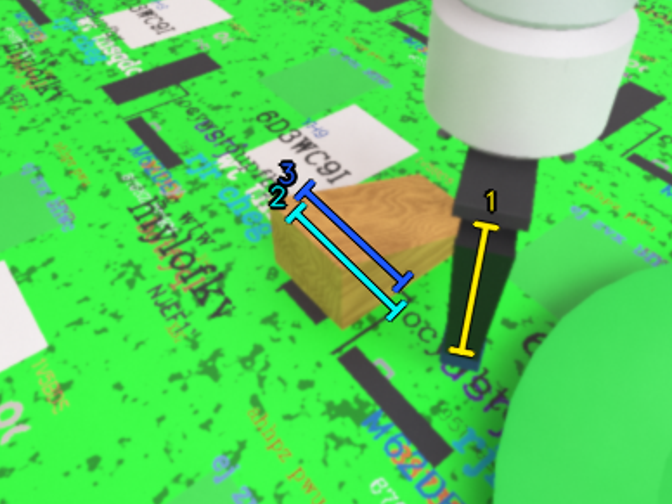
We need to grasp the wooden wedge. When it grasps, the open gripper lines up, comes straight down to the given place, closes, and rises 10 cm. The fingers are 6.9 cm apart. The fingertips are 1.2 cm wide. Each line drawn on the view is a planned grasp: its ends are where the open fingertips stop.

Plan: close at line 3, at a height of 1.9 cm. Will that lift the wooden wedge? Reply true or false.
true
